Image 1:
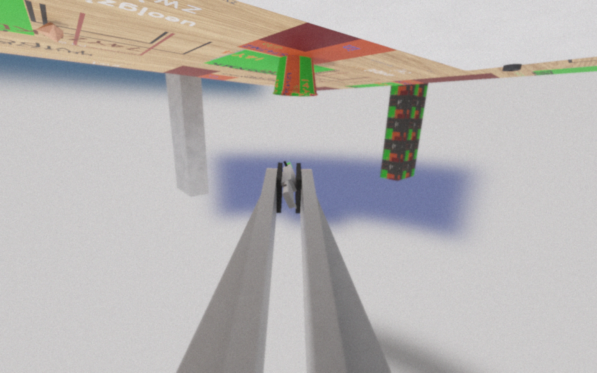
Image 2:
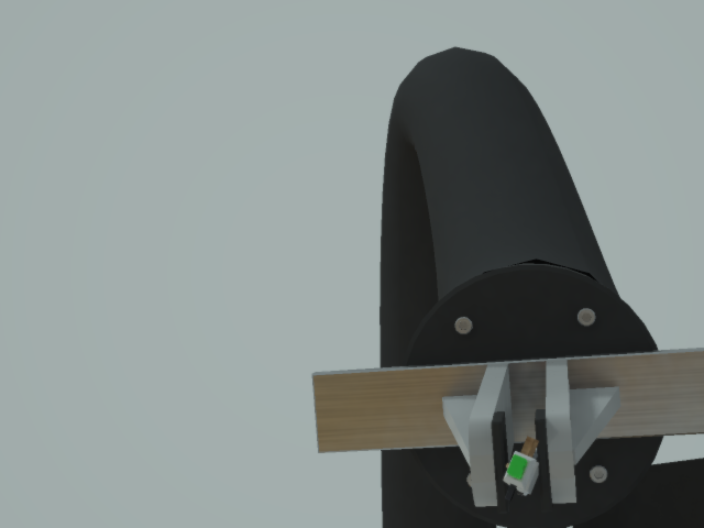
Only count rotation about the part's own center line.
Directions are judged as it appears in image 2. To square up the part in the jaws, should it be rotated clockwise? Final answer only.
no
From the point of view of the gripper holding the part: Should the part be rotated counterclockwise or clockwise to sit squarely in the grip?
clockwise
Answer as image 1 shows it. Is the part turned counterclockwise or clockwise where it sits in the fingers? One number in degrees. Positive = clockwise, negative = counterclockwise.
-26
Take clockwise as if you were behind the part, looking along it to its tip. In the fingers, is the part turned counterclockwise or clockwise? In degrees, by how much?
26° counterclockwise
